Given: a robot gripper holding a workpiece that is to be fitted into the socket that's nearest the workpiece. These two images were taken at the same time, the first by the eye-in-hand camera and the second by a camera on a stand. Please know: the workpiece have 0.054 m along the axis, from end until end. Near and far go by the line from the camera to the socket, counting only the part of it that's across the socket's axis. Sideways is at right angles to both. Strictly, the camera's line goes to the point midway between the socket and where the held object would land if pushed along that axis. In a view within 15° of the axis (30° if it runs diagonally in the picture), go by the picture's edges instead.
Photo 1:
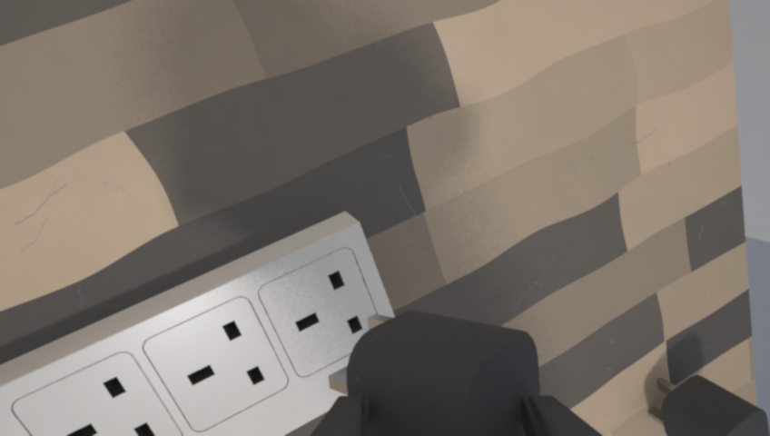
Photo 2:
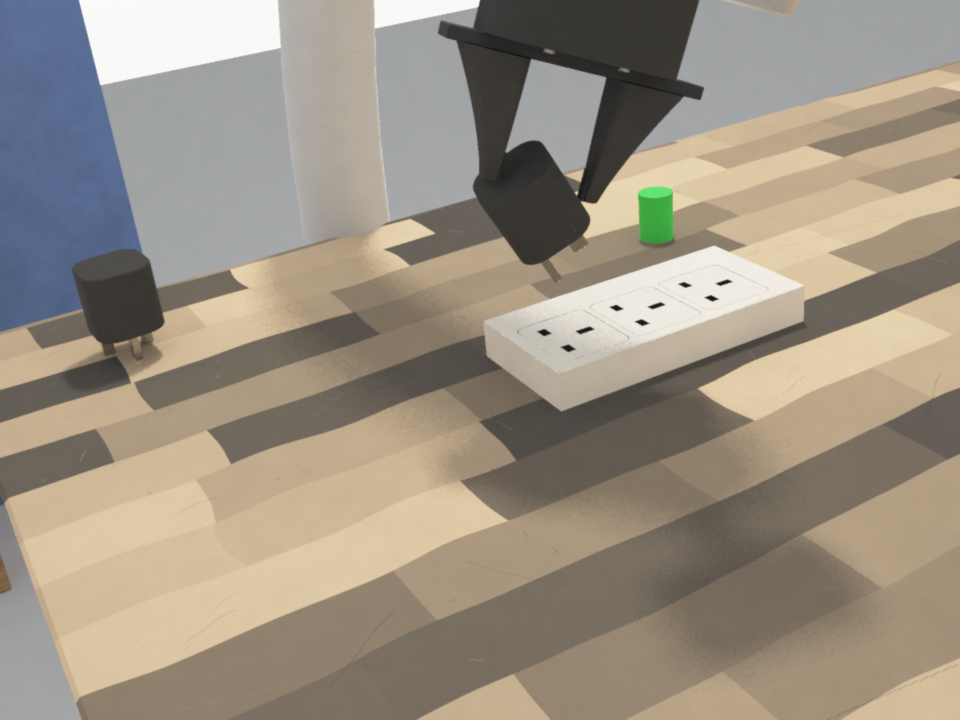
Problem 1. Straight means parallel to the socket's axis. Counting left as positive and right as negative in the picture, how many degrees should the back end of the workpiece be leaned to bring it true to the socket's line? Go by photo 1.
29°

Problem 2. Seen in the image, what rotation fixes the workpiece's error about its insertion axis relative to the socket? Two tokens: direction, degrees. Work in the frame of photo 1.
anticlockwise 18

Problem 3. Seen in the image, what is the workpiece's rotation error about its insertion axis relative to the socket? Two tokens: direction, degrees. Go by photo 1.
clockwise 18

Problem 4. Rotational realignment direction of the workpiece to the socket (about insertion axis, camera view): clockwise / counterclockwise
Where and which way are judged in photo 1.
counterclockwise
